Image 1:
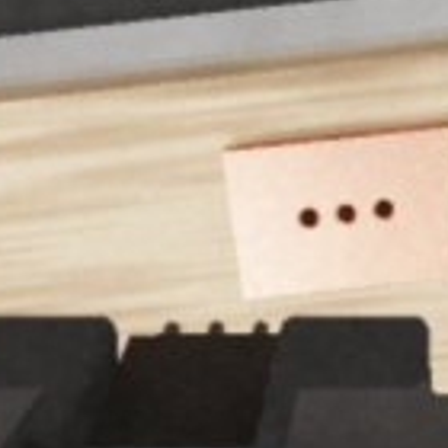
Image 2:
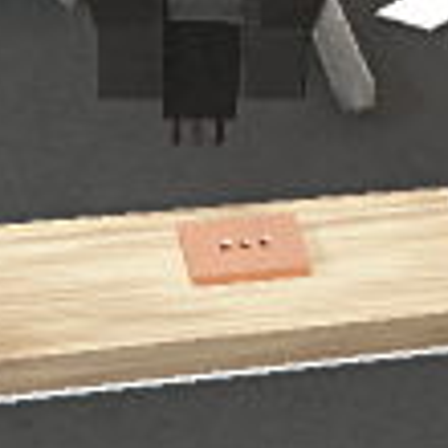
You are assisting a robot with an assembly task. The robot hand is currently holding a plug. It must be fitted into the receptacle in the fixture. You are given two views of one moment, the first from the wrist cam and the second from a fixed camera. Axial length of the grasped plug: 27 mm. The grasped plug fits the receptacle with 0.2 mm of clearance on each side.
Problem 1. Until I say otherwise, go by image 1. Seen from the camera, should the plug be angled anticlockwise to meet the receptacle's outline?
Yes
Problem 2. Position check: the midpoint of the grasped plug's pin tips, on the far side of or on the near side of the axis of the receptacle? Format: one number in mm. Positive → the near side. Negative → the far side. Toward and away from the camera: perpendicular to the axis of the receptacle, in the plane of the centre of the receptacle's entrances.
-5
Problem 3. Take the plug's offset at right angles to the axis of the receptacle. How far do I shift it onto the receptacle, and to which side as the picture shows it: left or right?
8 mm to the right
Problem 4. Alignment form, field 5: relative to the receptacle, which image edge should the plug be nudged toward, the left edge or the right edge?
Right edge
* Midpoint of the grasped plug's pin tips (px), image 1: [216, 328]
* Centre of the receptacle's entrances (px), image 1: [346, 214]
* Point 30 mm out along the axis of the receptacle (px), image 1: [330, 319]
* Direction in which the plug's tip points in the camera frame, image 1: [-0.01, -0.31, 0.95]
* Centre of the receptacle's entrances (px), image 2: [244, 244]
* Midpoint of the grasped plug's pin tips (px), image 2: [197, 142]
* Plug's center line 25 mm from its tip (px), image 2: [204, 19]
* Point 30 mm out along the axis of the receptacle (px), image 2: [253, 107]
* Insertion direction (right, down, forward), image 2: [-0.14, 0.69, 0.71]
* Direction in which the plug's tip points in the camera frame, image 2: [-0.16, 0.66, 0.73]
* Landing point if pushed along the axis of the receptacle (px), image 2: [192, 254]
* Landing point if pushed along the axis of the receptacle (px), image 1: [246, 241]
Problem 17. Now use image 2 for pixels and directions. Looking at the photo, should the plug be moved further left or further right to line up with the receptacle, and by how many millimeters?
Further right, 9 mm
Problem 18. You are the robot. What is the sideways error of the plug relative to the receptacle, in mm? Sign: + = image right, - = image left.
-9 mm
